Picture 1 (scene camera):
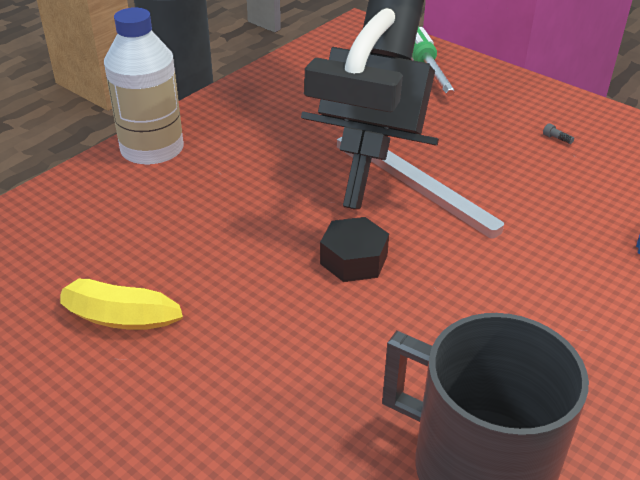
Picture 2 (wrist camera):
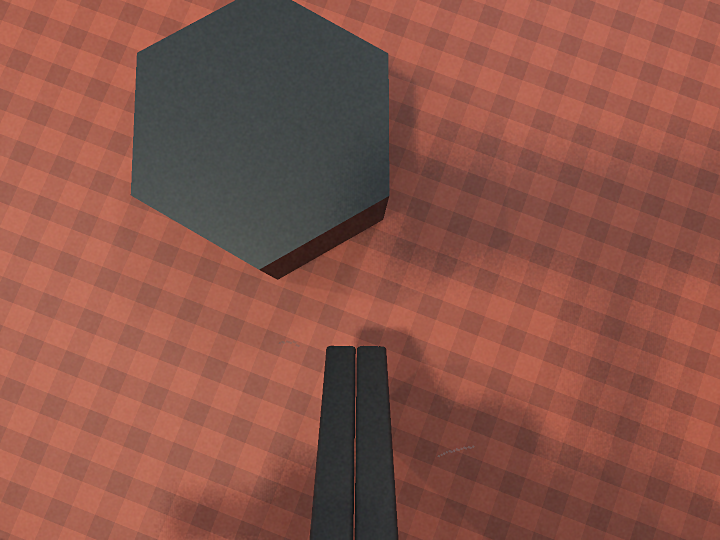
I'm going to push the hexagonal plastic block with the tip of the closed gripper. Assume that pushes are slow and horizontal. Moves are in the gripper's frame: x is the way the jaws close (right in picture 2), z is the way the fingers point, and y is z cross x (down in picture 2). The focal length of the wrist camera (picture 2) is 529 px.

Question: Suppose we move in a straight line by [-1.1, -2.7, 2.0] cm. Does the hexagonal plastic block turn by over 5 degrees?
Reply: No.

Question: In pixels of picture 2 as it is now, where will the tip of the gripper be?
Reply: [302, 219]

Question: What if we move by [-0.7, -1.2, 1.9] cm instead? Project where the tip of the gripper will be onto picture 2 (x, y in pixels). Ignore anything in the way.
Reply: [327, 281]
